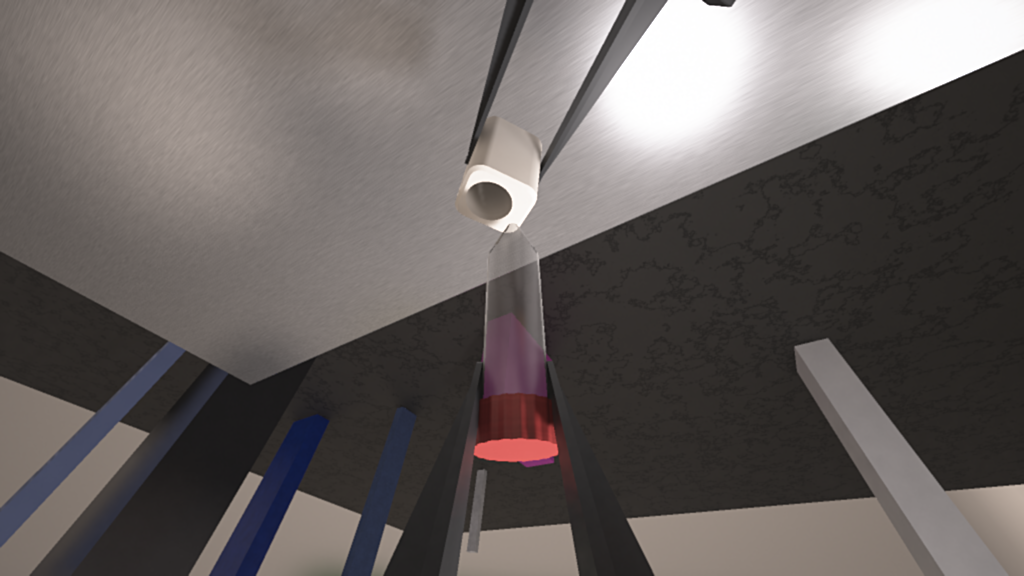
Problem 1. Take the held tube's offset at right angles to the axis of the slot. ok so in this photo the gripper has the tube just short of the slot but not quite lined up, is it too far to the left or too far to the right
too far to the right
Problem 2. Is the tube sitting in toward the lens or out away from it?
out
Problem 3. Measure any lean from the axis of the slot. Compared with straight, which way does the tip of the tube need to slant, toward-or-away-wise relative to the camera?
Toward the camera
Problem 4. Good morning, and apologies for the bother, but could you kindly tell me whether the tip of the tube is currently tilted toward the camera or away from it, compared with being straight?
Away
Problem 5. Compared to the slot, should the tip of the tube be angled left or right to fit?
Right.
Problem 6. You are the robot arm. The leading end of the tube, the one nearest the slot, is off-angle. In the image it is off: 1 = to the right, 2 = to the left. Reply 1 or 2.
2
